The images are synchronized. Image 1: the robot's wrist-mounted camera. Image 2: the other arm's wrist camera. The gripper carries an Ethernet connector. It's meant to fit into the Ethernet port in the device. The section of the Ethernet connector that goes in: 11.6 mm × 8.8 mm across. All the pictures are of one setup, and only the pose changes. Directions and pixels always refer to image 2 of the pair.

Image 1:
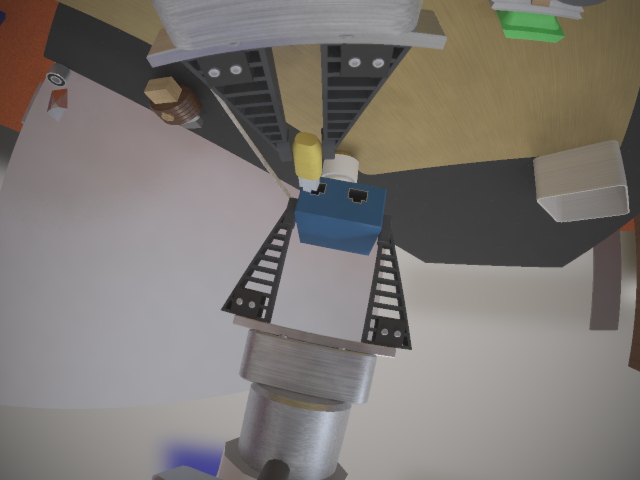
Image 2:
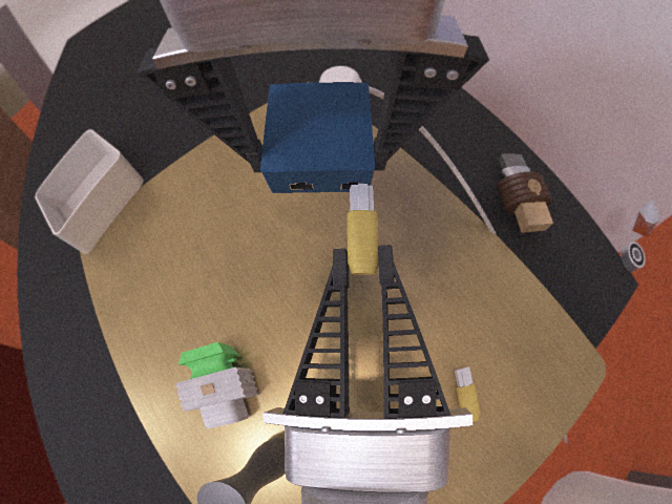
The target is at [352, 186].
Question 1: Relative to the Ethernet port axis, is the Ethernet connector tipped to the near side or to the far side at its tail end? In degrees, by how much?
0 deg
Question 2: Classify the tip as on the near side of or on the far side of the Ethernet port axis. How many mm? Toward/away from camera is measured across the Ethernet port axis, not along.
far side, 1 mm
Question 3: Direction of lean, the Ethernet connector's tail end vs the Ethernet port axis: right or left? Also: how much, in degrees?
0 deg

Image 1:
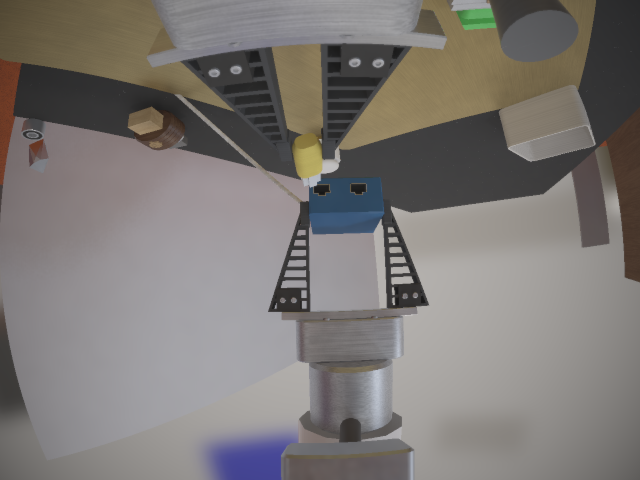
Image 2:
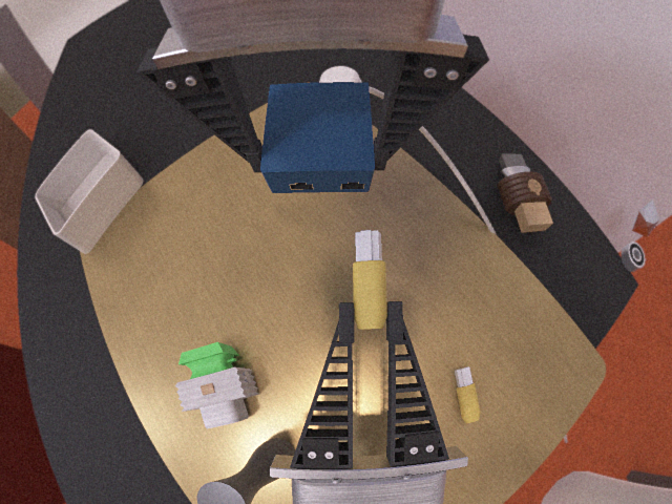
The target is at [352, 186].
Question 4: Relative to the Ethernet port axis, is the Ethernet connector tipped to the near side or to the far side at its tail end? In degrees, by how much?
0 deg
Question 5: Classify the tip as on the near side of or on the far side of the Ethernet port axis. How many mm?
near side, 5 mm
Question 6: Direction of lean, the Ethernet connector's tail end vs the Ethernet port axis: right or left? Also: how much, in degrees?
0 deg

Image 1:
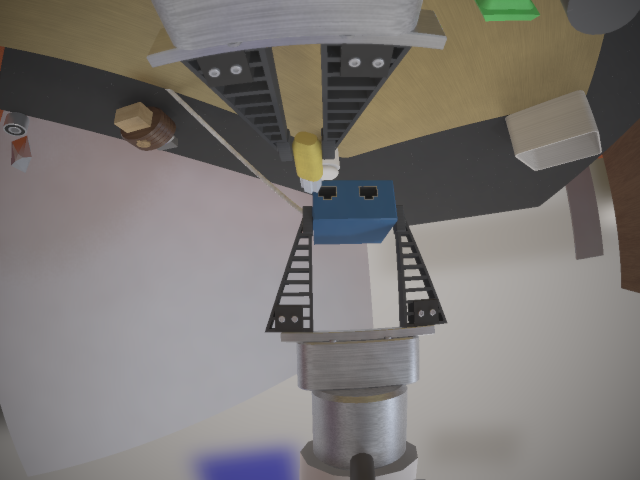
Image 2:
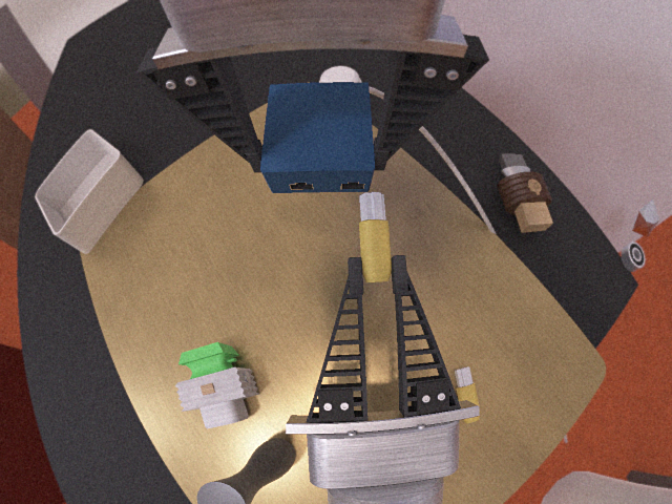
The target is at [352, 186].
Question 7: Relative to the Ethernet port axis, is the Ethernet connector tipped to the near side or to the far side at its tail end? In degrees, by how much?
far side, 6 deg
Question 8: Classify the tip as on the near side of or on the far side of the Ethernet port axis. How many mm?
far side, 3 mm
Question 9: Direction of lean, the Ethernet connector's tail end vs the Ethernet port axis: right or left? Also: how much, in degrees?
right, 2 deg
